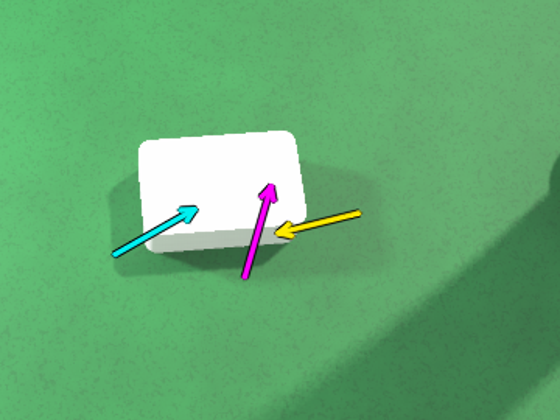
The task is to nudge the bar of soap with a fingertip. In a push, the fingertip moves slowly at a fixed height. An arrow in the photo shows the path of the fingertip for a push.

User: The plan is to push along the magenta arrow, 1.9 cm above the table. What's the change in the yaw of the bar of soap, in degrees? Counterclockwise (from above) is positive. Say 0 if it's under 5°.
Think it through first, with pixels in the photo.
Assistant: The push goes from (244, 277) to (271, 186).
In the photo, it goes mostly up.
The center of mass is at (219, 192). Projected to the push's height, it's at (220, 187).
The push's line passes right of the center of mass.
Pushing up, right of the center of mass, turns it counterclockwise.
Answer: 36
